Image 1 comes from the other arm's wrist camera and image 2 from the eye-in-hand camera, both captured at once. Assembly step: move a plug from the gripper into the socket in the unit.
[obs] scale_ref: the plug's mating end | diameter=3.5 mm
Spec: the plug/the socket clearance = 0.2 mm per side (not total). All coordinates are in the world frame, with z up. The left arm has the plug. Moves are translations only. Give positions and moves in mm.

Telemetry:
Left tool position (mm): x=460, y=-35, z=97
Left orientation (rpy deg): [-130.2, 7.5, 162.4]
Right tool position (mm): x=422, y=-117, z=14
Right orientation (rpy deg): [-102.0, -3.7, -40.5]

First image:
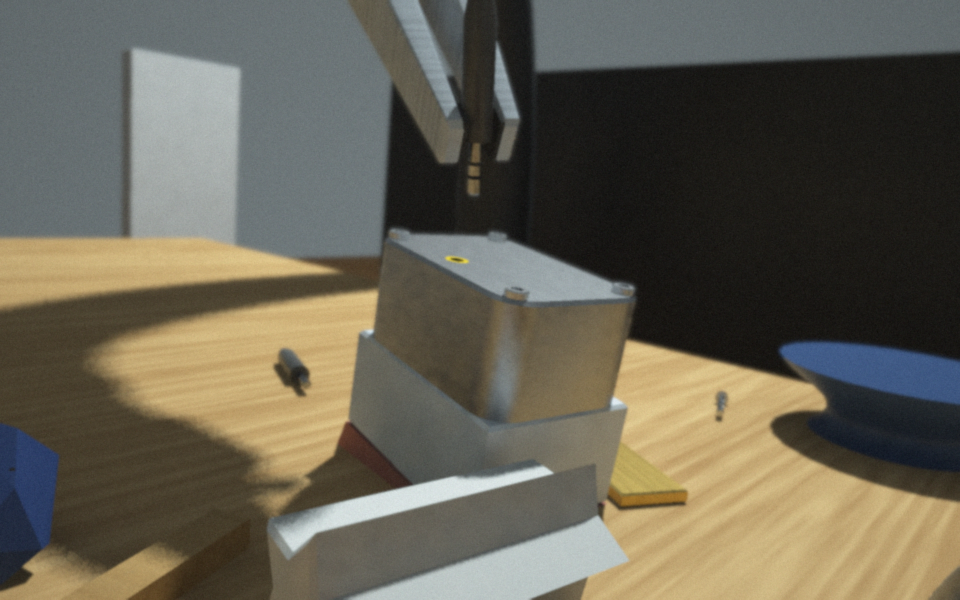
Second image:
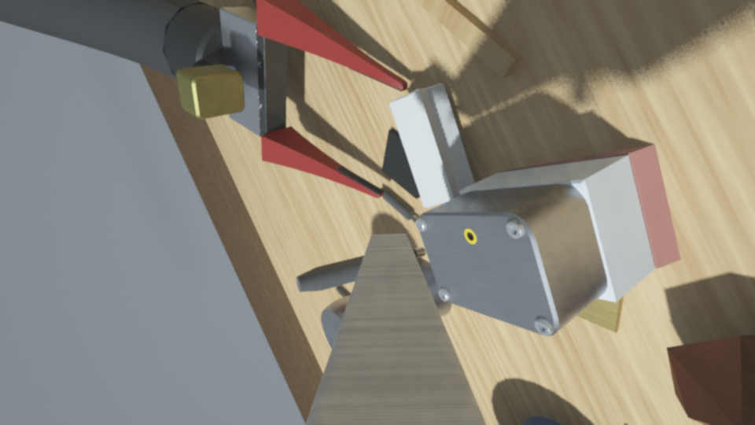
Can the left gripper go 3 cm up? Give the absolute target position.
x=460, y=-35, z=127
